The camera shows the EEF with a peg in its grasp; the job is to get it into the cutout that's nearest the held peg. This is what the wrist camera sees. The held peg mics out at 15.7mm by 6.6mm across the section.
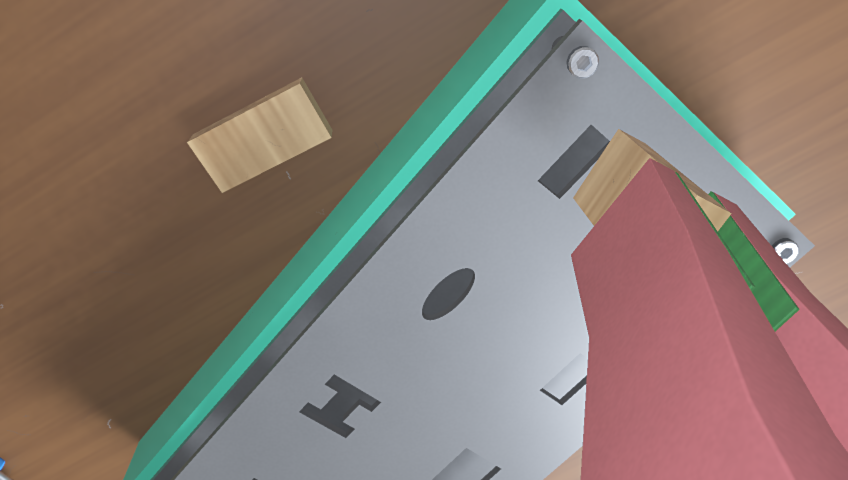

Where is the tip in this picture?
(608, 171)
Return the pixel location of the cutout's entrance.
(574, 162)
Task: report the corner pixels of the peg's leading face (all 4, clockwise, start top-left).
(618, 128), (645, 143), (599, 211), (572, 197)
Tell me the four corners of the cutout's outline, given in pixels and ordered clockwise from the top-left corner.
(591, 124), (613, 144), (559, 199), (537, 180)
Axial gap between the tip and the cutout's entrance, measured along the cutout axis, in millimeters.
12 mm
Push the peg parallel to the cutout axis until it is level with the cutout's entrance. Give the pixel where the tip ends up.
(590, 150)
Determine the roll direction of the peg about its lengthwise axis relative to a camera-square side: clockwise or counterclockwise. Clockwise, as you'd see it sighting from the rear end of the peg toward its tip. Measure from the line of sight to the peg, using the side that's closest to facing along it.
counterclockwise
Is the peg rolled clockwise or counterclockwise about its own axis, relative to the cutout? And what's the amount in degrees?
counterclockwise, 12 deg
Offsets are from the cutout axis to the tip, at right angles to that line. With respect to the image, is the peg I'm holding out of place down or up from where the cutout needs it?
up
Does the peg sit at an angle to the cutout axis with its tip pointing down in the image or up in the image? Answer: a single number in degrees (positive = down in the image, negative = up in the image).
0
